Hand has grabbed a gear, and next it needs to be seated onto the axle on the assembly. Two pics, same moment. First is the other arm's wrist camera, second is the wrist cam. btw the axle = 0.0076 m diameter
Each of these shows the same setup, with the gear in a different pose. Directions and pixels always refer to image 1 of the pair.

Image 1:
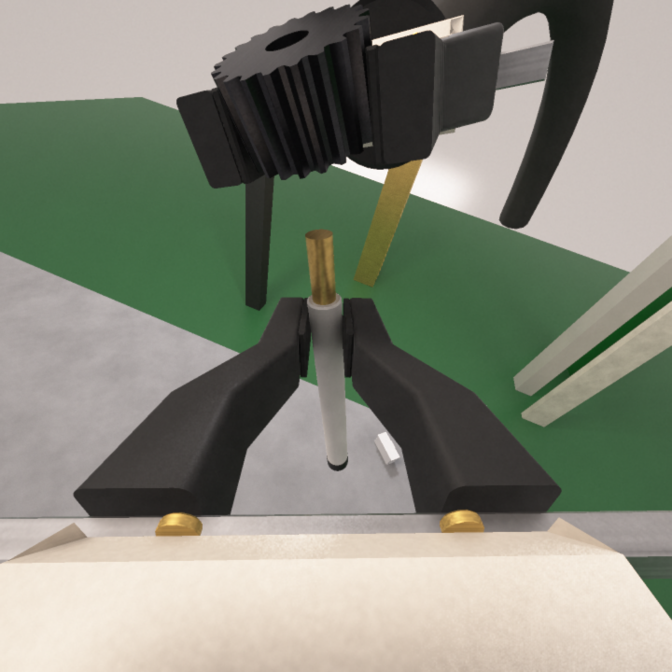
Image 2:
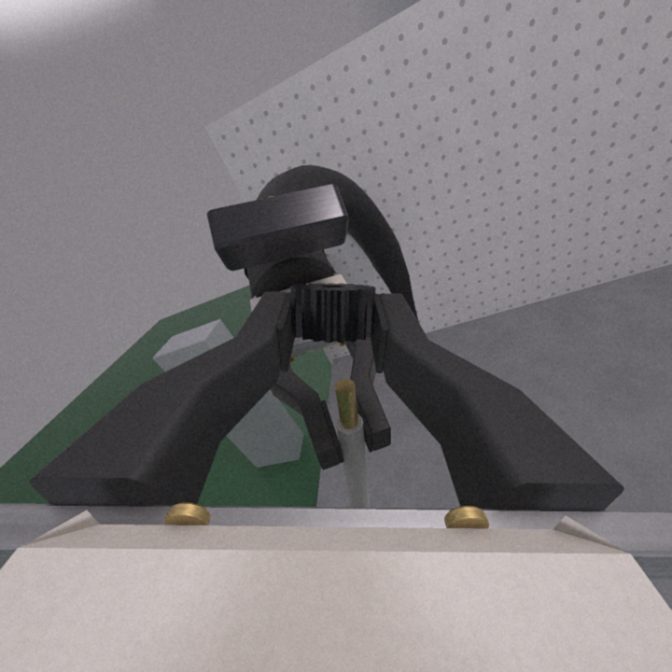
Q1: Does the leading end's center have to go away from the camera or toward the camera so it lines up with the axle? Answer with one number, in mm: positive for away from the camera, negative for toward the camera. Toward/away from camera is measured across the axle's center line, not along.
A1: +4.7
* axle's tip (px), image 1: (318, 234)
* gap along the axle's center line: 21.8 mm

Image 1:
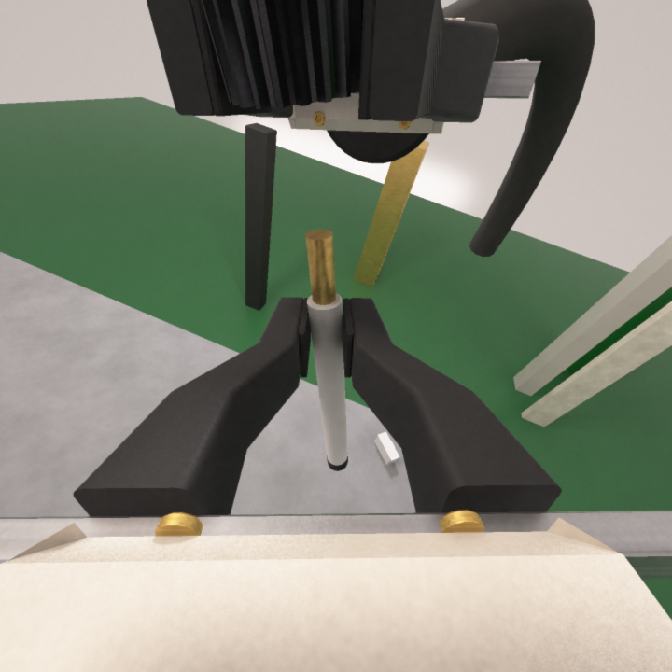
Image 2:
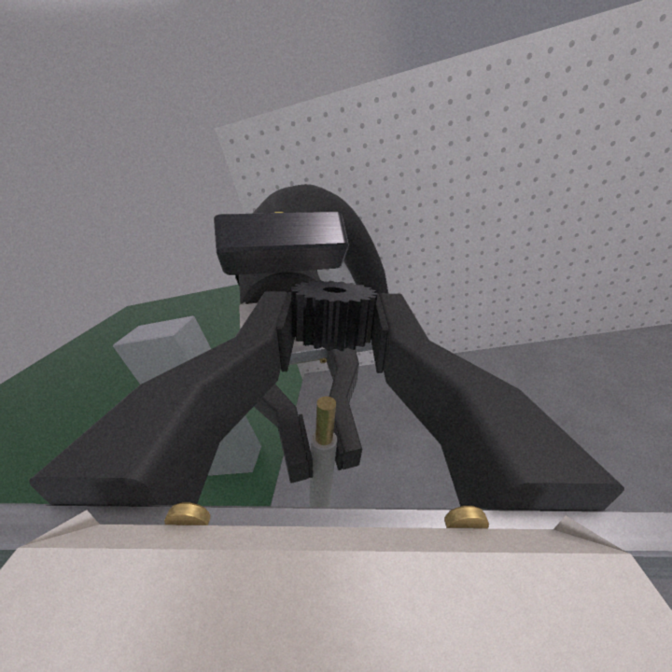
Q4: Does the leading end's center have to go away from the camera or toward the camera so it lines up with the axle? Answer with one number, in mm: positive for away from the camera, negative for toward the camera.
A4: +3.0
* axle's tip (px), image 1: (318, 234)
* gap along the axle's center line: 29.8 mm

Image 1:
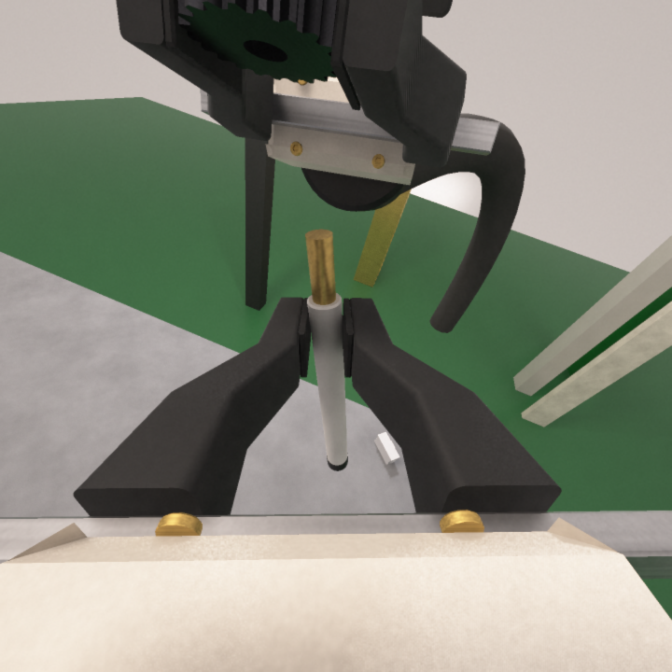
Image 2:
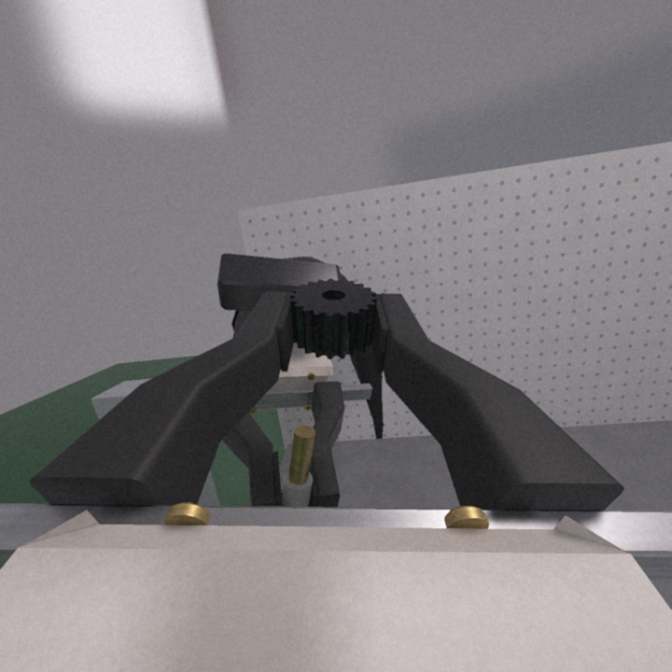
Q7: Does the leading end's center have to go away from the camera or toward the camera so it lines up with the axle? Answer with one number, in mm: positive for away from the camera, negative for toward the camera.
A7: +4.8
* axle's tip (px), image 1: (318, 234)
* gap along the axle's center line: 35.4 mm

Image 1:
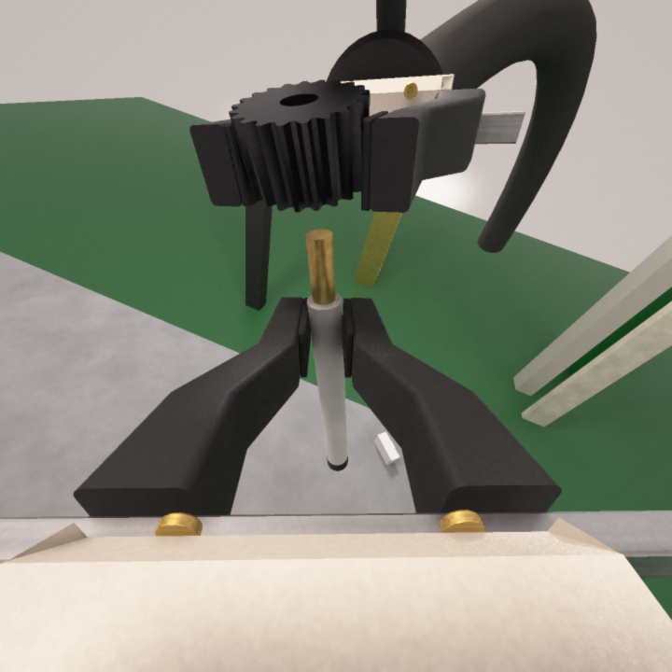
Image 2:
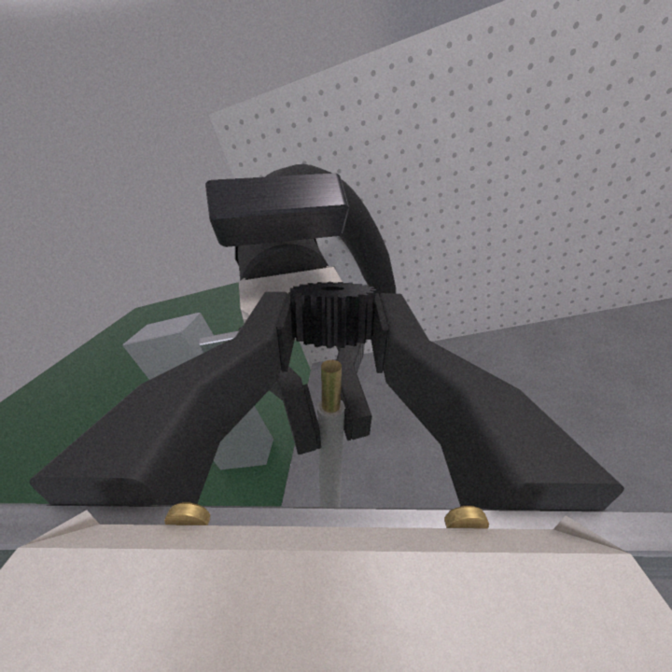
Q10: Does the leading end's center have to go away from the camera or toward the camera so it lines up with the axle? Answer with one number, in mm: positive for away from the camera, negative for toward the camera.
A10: +1.2
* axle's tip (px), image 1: (318, 234)
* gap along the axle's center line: 13.4 mm
